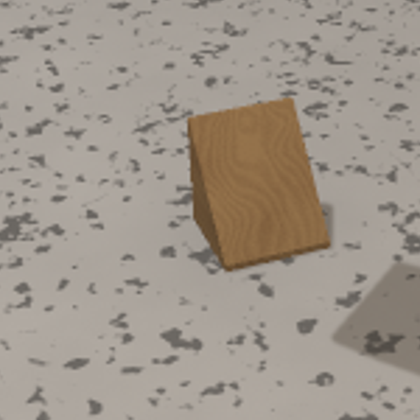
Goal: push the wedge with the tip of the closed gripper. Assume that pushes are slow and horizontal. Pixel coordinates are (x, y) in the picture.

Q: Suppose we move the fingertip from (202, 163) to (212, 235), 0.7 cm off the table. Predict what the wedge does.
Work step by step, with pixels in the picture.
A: In the picture, it goes mostly down.
The center of mass is at (254, 191). Projected to the push's height, it's at (255, 211).
The push's line passes left of the center of mass.
Pushing down, left of the center of mass, turns it counterclockwise.
Answer: It slides, and turns counterclockwise by about 45° (seen from above).
